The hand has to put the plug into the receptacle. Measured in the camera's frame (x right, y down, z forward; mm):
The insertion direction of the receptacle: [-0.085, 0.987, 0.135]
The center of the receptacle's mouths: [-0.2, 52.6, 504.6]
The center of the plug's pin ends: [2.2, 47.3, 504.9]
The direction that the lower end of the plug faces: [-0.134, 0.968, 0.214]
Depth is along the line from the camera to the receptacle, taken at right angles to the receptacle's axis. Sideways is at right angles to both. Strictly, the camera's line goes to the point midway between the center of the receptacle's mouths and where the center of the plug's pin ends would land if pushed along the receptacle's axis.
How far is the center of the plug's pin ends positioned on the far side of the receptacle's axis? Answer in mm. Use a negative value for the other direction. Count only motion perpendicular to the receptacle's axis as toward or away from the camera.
1.1
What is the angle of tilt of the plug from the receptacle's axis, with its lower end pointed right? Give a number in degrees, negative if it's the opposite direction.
-3
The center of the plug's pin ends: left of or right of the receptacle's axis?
right
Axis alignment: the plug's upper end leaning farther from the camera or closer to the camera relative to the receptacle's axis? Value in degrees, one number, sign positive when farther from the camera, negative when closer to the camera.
-5
